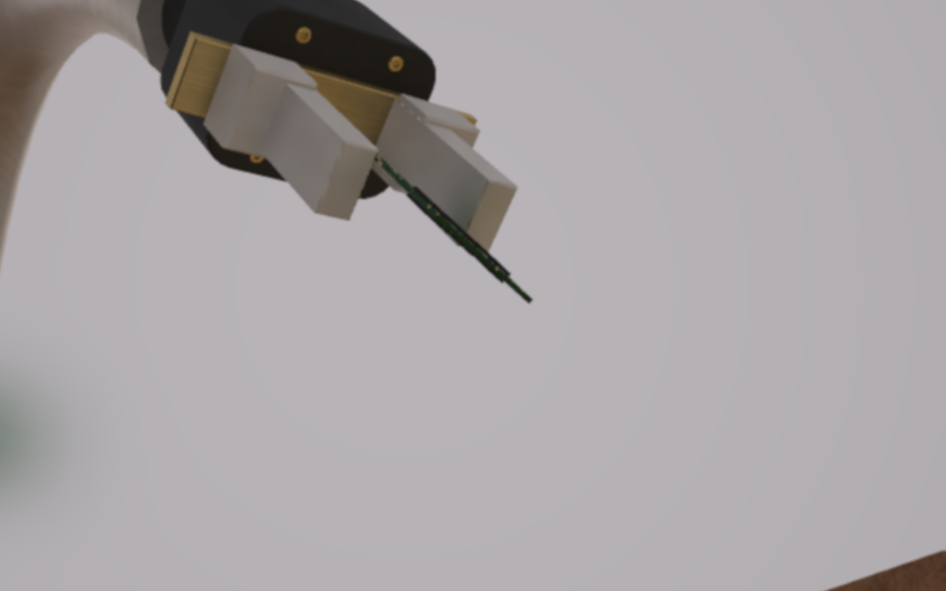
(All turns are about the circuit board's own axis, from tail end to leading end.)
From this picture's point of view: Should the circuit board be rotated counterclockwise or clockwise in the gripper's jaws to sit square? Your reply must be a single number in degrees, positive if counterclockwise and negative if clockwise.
23.6

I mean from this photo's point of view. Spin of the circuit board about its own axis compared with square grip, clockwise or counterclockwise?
Clockwise

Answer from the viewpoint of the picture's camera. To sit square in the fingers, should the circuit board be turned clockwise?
No
